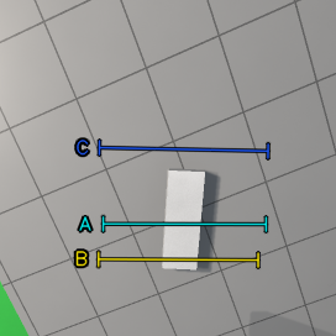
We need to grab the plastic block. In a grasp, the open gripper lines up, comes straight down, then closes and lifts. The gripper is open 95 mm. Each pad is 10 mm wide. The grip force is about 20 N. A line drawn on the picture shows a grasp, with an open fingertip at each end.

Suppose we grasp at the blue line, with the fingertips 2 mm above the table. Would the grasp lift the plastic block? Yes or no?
No
